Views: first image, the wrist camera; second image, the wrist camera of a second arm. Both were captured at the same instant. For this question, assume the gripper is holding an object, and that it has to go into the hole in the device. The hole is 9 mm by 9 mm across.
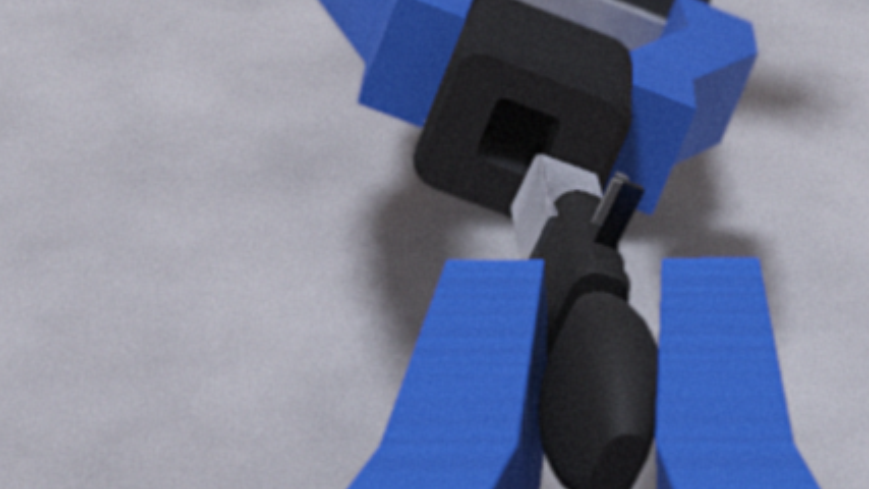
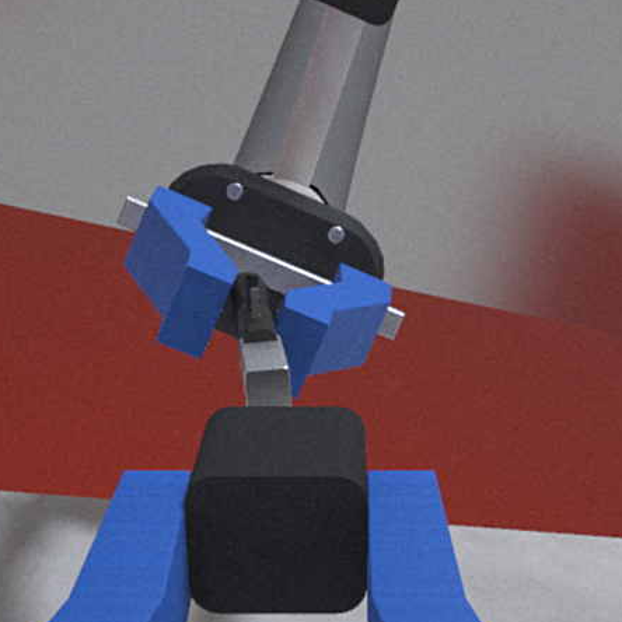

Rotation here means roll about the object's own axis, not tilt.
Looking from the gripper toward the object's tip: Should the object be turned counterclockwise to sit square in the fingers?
yes
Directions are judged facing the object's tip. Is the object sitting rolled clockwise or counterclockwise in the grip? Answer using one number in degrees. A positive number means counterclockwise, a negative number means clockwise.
27
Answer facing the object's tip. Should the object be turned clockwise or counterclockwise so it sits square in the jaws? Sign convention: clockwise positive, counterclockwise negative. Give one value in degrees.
27
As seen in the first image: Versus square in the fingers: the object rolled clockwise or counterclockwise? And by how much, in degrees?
clockwise, 27 degrees
